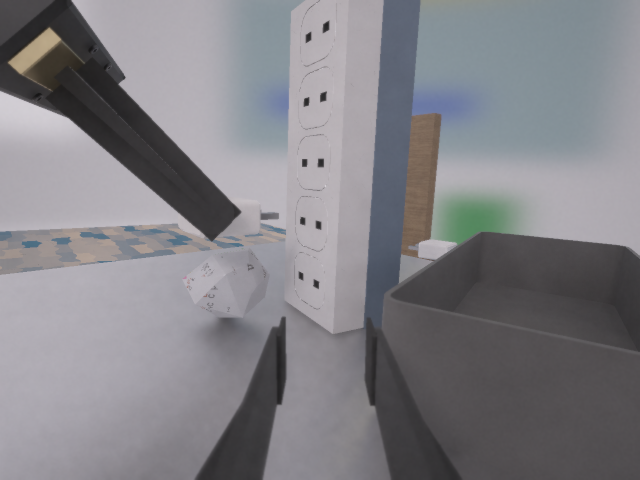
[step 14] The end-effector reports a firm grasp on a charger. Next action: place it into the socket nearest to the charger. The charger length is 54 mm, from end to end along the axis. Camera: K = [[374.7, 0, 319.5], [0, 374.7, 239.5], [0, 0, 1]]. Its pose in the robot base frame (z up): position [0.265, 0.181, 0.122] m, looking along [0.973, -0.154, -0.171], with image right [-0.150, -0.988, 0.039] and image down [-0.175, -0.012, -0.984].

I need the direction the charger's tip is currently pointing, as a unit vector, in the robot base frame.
[0.51, -0.86, 0.00]
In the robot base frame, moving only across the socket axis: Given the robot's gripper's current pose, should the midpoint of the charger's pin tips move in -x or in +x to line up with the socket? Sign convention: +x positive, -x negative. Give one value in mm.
-10.1
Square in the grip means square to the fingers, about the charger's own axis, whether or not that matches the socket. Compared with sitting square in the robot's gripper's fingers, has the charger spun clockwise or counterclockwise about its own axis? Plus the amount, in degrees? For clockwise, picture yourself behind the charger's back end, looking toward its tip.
0°
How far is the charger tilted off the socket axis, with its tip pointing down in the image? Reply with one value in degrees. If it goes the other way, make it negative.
-1
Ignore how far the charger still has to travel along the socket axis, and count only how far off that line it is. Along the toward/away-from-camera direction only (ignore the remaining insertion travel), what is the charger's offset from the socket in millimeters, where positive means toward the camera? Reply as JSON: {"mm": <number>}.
{"mm": -10.1}
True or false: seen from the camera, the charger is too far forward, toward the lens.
False
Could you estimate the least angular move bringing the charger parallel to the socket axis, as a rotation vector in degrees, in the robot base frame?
[0, 0, -9]
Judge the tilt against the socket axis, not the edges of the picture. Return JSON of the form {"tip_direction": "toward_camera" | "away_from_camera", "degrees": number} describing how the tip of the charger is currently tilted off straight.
{"tip_direction": "away_from_camera", "degrees": 9}
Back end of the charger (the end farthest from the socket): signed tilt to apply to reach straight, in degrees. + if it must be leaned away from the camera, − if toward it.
9°
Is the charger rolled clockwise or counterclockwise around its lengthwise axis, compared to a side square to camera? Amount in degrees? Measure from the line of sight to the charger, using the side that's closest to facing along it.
Clockwise, 7°
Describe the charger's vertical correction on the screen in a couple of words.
Move it down
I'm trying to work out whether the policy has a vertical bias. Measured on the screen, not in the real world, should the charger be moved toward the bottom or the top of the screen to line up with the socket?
Bottom
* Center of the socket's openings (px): (310, 223)
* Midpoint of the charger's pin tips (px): (267, 213)
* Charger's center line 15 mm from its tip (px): (247, 214)
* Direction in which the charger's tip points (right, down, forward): [0.77, -0.08, 0.63]
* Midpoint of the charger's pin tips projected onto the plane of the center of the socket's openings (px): (303, 213)
